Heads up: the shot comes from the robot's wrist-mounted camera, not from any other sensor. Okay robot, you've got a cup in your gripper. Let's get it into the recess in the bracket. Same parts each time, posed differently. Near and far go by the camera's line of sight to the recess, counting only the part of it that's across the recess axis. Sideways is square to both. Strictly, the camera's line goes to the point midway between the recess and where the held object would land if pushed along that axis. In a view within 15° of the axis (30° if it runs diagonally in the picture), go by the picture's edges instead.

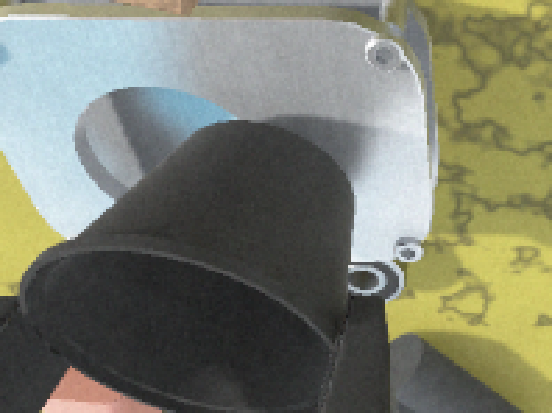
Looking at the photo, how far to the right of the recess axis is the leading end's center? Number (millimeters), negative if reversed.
16.3

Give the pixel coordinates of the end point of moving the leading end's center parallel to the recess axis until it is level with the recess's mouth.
[274, 171]

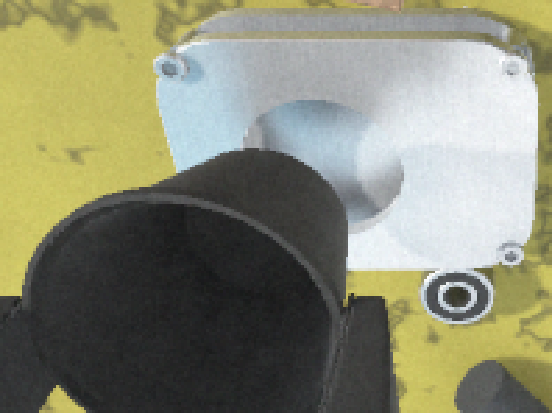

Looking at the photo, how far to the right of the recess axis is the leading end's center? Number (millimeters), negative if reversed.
-6.5

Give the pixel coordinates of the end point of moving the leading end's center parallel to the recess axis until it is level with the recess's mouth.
[290, 168]

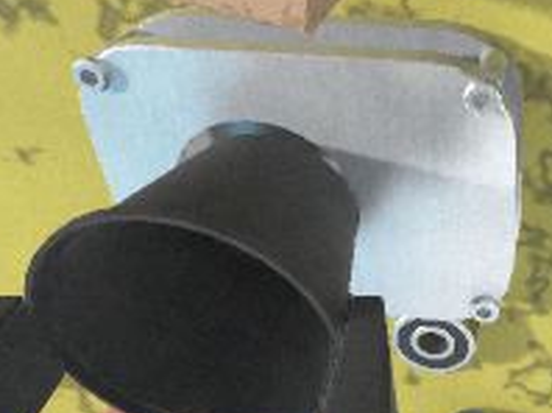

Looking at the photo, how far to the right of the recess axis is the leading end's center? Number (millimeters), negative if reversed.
1.5

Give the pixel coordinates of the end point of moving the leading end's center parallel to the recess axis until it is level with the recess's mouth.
[274, 205]

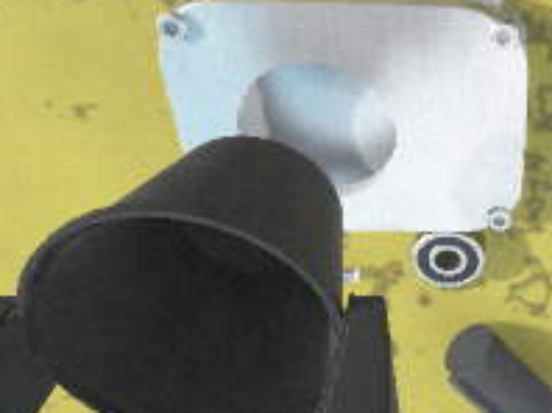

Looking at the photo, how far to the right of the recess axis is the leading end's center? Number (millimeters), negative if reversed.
-4.7

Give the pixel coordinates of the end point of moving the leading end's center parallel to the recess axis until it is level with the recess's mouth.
[296, 129]

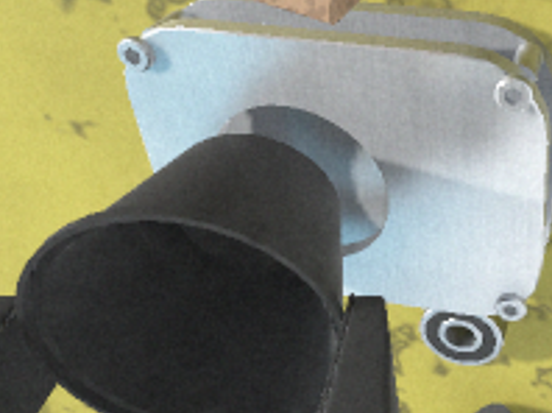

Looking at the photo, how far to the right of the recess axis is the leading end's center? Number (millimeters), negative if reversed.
-4.2

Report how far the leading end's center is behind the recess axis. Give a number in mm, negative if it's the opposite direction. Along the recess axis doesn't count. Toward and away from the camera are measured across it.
6.5

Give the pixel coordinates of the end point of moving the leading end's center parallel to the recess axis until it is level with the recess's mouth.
[267, 193]

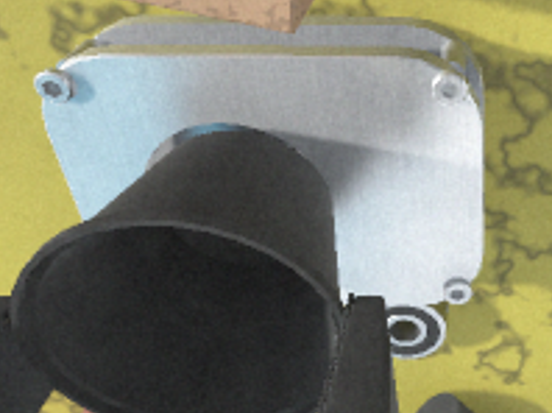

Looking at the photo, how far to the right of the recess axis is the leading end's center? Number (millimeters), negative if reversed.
1.1

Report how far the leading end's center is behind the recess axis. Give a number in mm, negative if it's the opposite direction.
-2.9

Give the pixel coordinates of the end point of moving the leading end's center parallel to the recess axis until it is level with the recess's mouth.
[249, 194]

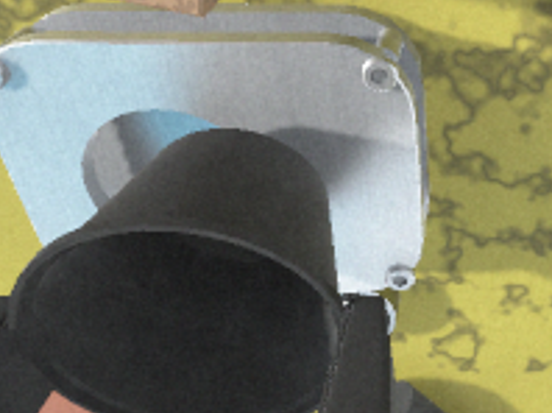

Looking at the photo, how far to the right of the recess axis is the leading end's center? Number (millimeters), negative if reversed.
10.7

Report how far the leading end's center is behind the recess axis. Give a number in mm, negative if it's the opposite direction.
-9.1

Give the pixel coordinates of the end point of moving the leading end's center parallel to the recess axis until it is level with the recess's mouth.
[248, 182]

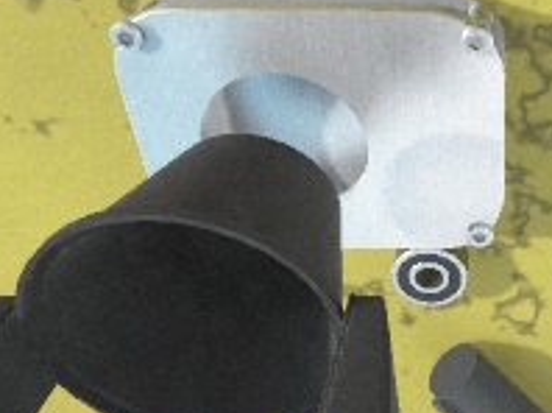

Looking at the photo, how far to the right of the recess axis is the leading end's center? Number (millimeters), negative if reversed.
0.0

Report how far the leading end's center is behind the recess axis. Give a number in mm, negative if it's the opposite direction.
0.0

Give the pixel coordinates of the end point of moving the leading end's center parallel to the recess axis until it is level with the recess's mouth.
[285, 148]
